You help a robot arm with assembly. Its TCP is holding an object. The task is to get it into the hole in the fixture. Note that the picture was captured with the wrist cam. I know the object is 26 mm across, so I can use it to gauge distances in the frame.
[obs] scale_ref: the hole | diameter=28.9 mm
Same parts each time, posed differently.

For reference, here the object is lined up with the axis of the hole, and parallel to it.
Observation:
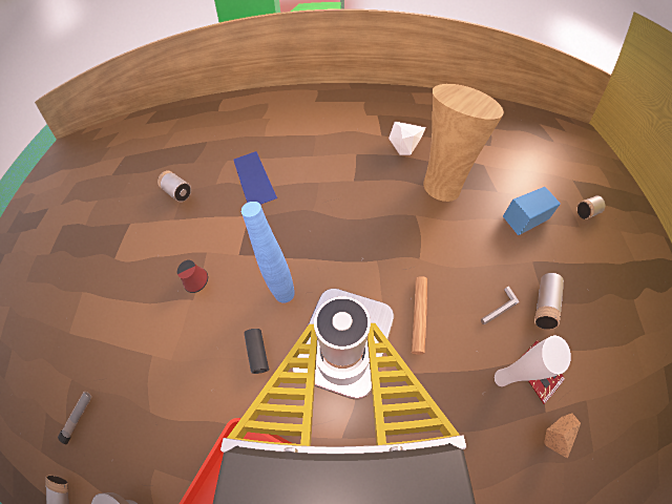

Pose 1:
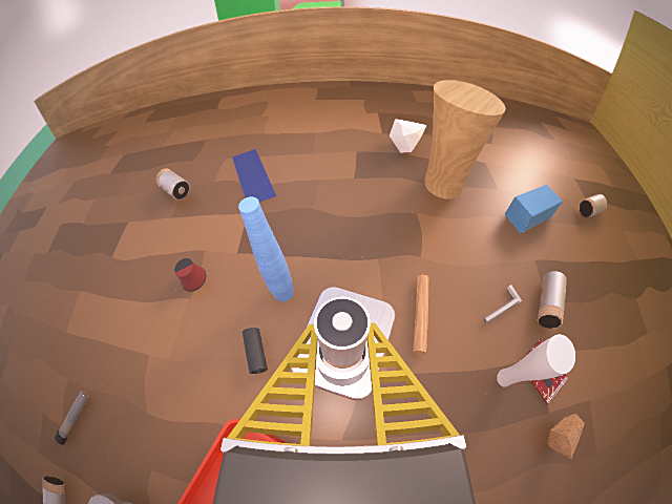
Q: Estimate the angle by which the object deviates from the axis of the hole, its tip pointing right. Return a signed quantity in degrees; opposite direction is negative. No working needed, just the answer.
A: 0

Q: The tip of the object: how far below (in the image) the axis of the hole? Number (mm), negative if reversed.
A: -1.0

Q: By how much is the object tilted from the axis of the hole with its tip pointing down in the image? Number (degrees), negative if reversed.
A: 0

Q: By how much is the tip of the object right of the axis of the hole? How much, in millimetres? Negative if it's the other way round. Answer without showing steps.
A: 0.0

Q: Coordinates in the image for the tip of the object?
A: [342, 348]

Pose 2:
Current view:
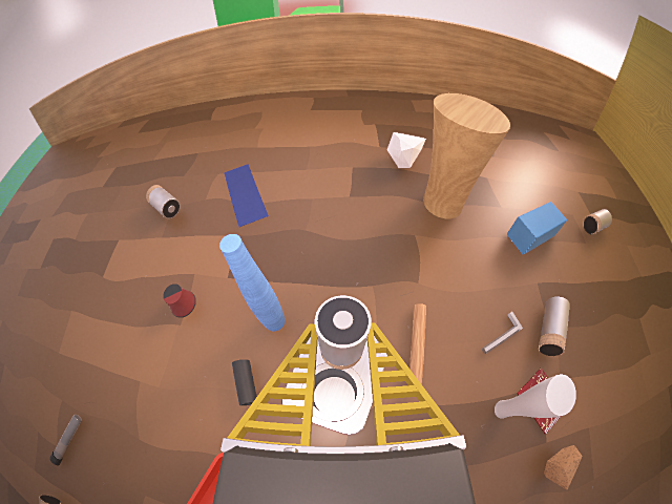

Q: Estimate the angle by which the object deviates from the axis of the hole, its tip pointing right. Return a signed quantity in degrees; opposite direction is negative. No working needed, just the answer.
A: -1

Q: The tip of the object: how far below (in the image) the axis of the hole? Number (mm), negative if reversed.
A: -26.2

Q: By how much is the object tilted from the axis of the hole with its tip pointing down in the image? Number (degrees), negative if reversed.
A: 0

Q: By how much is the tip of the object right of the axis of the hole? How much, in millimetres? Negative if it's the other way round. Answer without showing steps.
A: 5.5

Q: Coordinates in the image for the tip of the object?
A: [341, 349]

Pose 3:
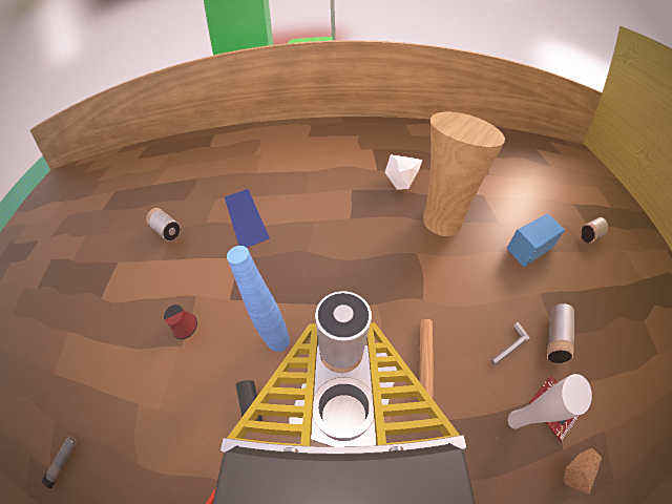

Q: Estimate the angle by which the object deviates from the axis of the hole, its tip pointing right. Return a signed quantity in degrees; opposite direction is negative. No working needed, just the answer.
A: -2

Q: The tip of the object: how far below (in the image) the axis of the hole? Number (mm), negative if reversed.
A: -33.4

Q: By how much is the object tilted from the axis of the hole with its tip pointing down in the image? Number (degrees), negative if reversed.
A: 1

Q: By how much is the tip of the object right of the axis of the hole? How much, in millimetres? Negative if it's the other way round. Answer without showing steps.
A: -1.1

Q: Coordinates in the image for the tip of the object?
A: [341, 353]

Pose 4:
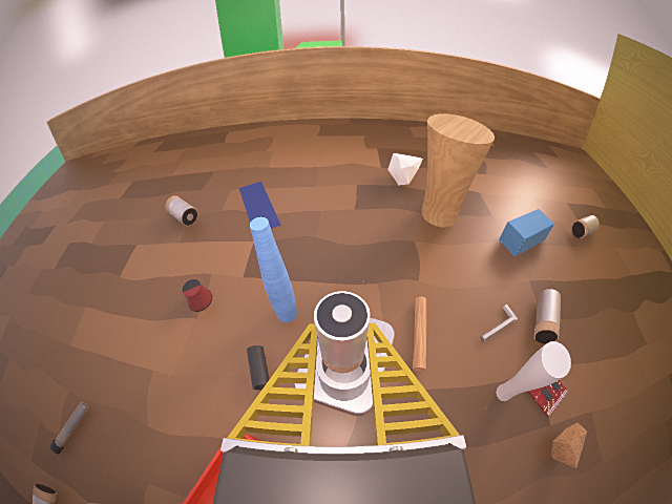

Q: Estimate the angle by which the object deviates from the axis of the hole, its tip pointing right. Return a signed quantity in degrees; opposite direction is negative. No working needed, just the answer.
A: 0

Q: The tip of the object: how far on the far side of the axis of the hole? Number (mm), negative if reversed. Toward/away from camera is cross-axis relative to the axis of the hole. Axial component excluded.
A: 1.6

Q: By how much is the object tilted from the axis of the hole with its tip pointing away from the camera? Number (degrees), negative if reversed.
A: 0

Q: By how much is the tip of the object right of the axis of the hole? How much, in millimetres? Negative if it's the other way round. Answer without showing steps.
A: -1.0

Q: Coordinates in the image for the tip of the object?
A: [342, 353]

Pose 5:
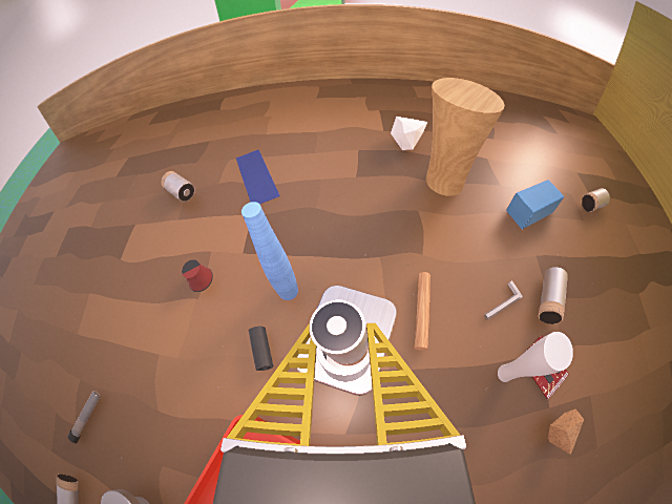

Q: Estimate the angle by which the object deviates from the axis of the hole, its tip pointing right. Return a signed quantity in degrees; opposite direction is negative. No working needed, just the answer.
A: 5

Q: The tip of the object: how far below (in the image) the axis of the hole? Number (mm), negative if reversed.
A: 0.3

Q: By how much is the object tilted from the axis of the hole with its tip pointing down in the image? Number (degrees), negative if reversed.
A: -3

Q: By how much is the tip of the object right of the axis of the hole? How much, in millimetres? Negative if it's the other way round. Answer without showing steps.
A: 2.3

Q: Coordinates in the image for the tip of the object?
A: [347, 345]

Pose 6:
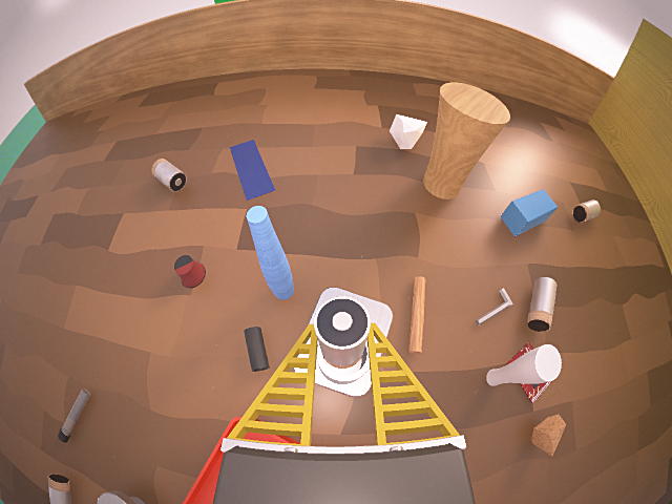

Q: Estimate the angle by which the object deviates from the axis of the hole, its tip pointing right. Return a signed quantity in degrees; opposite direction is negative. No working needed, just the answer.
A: 3

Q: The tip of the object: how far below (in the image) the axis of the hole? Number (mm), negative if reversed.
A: -1.6

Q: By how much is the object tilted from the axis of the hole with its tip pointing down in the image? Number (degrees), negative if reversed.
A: 4

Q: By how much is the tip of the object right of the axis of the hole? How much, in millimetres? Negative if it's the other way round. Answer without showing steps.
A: -2.1

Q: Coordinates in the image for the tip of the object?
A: [342, 348]
